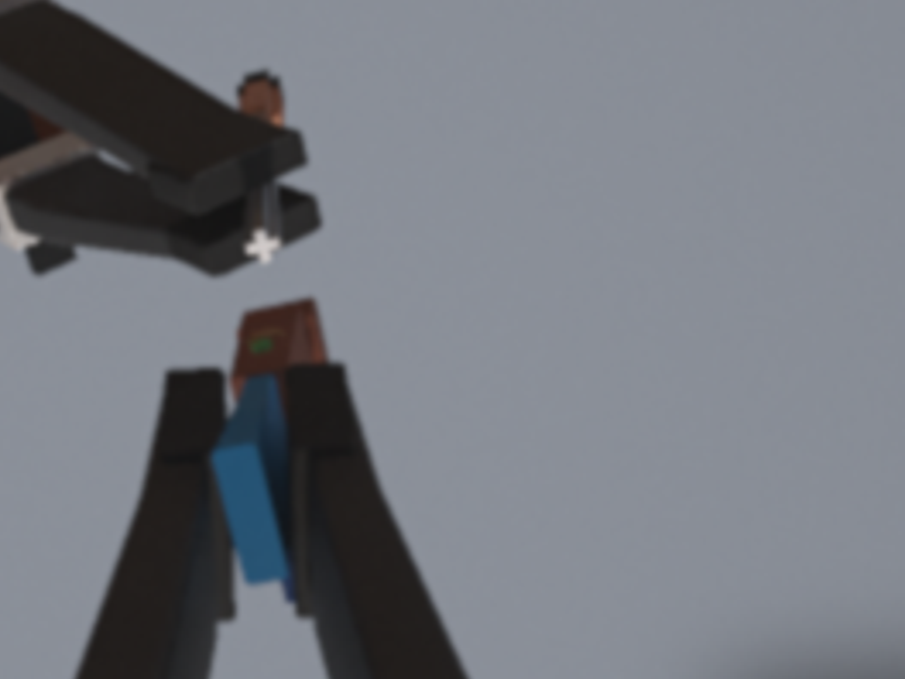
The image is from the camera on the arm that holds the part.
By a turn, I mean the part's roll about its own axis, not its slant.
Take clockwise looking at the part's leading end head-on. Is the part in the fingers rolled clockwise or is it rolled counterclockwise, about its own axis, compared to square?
Clockwise
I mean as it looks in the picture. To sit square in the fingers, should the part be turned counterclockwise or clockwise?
Clockwise
